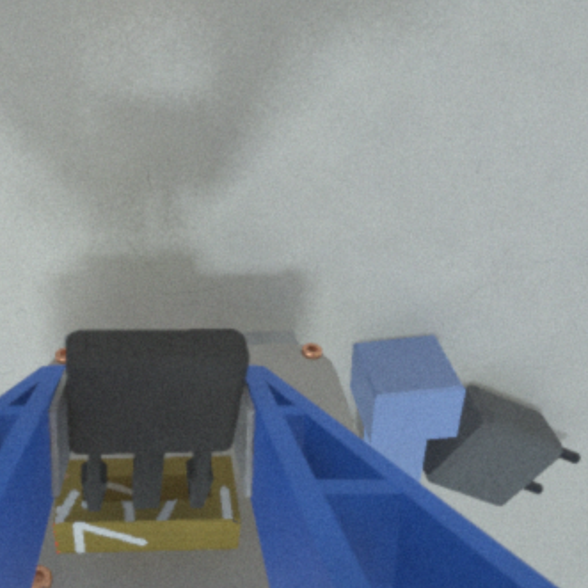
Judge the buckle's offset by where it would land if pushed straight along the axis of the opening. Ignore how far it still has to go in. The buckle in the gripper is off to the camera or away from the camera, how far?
To the camera, 4.9 mm.
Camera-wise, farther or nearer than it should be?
Nearer
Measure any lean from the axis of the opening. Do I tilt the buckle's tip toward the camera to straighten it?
Yes.
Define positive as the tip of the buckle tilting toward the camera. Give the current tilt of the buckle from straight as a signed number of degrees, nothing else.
-5
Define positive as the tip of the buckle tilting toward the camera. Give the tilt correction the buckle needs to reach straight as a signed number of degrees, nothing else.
5
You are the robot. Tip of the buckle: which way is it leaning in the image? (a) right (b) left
b
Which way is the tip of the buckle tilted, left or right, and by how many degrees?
Left, 4 degrees
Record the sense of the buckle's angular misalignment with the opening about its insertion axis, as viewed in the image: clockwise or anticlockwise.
anticlockwise
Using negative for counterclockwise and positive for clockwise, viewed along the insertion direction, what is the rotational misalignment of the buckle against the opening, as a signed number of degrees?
-3°
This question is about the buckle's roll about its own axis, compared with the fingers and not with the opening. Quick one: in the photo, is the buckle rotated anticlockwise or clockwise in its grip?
It's rotated anticlockwise in its grip.
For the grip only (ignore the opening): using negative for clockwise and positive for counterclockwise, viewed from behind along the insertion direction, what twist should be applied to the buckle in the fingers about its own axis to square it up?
-5°
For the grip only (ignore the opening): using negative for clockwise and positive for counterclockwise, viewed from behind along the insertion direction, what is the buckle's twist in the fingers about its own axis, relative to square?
5°
